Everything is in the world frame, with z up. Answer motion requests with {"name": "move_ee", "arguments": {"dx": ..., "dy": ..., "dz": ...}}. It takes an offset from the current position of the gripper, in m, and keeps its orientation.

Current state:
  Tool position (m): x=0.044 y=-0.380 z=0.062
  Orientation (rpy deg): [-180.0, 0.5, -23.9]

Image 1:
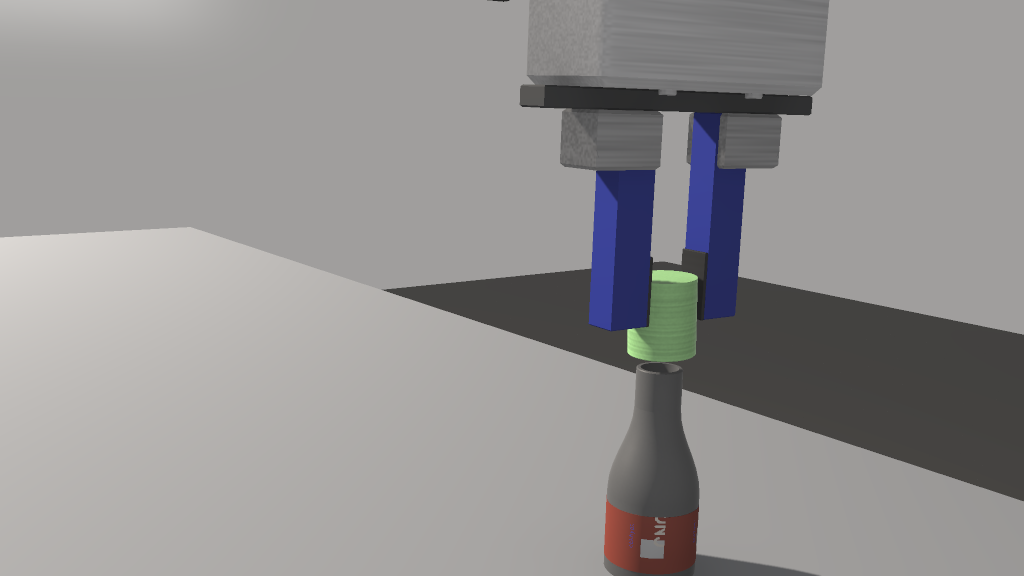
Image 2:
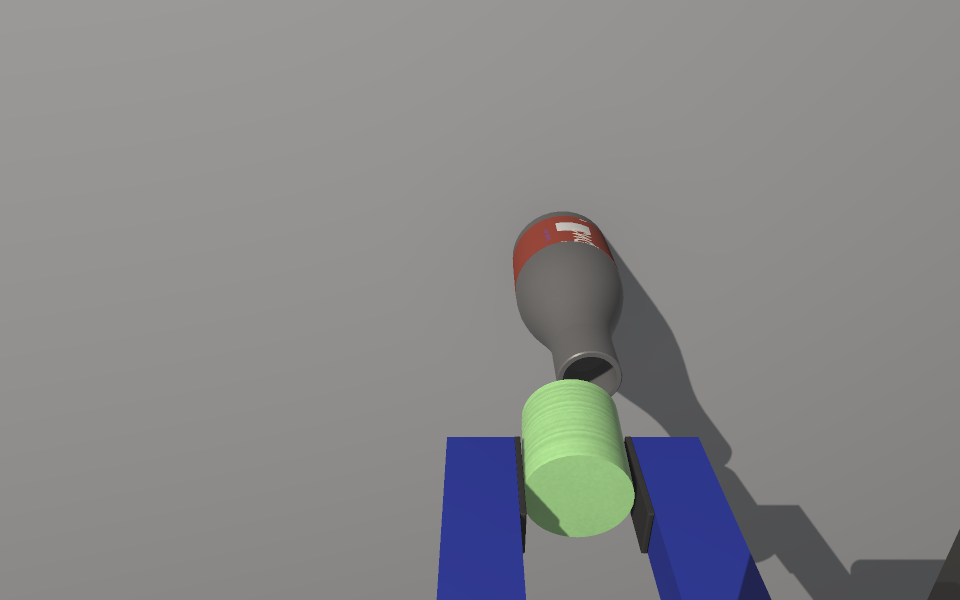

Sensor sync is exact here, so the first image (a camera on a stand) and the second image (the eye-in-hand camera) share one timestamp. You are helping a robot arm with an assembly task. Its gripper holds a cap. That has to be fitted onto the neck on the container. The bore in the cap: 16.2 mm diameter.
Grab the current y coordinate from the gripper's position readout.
-0.380

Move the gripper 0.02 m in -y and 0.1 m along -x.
{"name": "move_ee", "arguments": {"dx": -0.100, "dy": -0.020, "dz": 0.000}}
